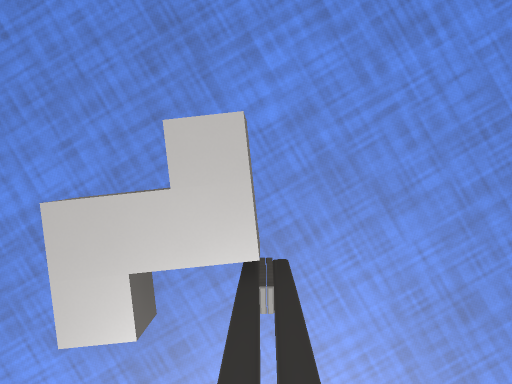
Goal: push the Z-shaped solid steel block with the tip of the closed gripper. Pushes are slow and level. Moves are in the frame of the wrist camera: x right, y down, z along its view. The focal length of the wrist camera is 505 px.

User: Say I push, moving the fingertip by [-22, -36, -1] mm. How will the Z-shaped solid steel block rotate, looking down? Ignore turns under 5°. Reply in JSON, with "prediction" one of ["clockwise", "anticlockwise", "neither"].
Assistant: {"prediction": "anticlockwise"}

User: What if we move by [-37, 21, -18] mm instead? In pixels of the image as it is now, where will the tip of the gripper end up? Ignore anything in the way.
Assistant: [160, 339]

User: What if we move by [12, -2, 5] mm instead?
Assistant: [297, 264]

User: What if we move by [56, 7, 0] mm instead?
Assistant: [412, 289]

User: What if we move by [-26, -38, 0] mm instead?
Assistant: [196, 171]

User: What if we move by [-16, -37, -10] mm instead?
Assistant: [223, 170]
